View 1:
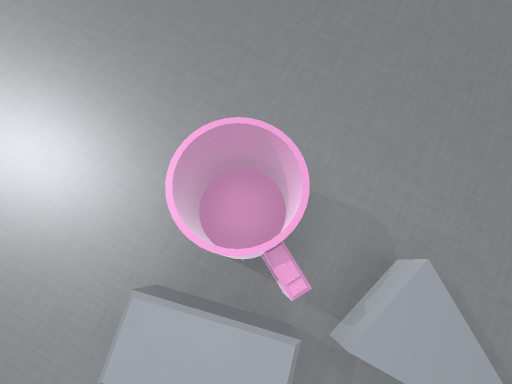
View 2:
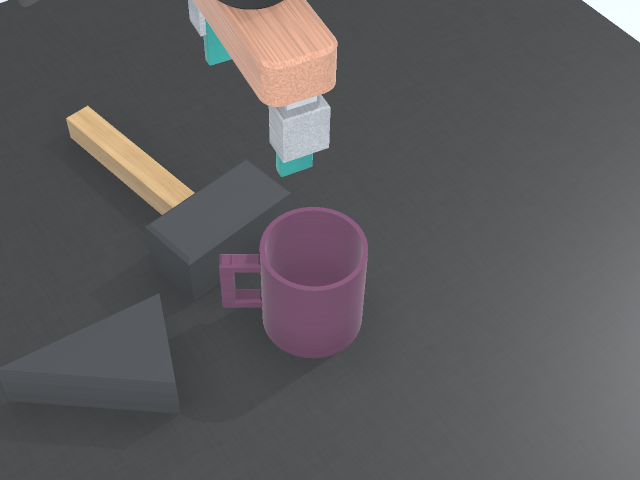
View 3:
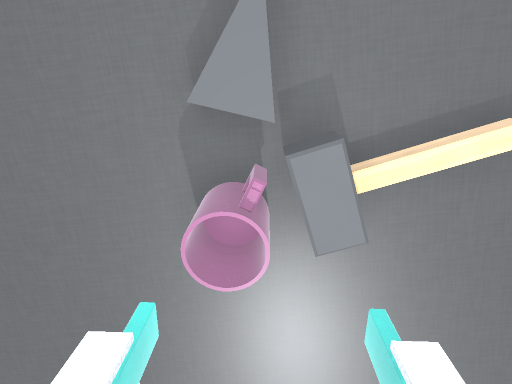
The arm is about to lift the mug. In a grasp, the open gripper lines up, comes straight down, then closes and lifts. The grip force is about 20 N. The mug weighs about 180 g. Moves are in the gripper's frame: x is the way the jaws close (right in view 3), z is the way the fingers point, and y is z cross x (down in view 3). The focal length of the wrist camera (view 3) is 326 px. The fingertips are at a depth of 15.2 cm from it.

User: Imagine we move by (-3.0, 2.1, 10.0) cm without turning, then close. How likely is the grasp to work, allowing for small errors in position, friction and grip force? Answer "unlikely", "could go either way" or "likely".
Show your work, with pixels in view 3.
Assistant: Open fingertips: (162, 251) and (286, 254)
Their height above the table: 8.7 cm
Way in: clear.
Between the pads: nothing. They close 0.7 cm short of it.
Answer: unlikely

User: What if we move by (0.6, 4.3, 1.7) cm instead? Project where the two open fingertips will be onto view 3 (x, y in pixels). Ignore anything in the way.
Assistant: (184, 361) and (359, 367)

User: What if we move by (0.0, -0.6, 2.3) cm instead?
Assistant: (170, 279) and (354, 284)
